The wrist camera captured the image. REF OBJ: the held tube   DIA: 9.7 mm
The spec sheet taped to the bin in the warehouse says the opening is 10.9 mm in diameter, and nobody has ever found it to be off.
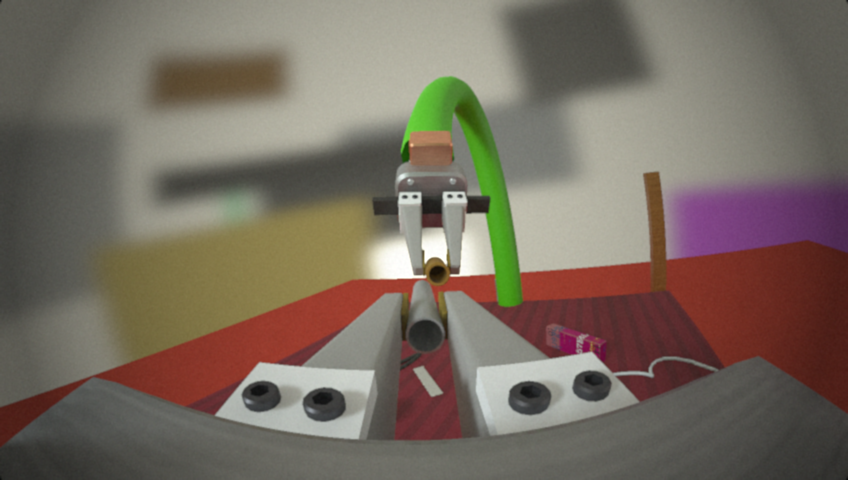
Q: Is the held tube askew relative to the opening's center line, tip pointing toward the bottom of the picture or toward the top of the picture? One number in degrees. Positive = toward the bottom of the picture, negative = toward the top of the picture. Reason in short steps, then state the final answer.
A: Tip at [422, 288]
50 mm back along its center line: [423, 305]
If it were straight, that would be at [423, 314]
The difference has a component of 9.0 px toward the top of the picture
At about 2.48 px/mm, that's 9.0 / 2.48 = 3.6 mm
Its back end leans asin(3.6 / 50) = 4° that way, so its tip points toward the bottom of the picture
So: +4
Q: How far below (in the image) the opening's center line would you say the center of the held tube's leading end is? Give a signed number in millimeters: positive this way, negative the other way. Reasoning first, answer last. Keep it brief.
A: Tip at [422, 288], opening at [437, 274]
Gap along the axis ≈ 13.4 mm
Pushed straight in, it lands at [422, 284]
Its miss has a component of 10.0 px toward the bottom of the picture
Scale that way ≈ 1.66 px/mm
Offset = 10.0 / 1.66 = 6.0 mm
So: +6.0
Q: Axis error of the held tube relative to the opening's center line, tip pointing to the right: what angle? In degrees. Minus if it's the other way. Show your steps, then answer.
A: Tip at [422, 288]
50 mm back along its center line: [423, 305]
If it were straight, that would be at [423, 314]
The difference has a component of 0.1 px to the right
At about 2.6 px/mm, that's 0.1 / 2.6 = 0.0 mm
Its back end leans asin(0.0 / 50) = 0° that way
So: 0
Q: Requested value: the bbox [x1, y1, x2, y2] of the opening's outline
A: [428, 265, 447, 283]
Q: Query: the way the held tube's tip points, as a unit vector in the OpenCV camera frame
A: [-0.01, 0.03, 1.00]
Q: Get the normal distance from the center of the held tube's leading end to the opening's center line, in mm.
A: 11.1
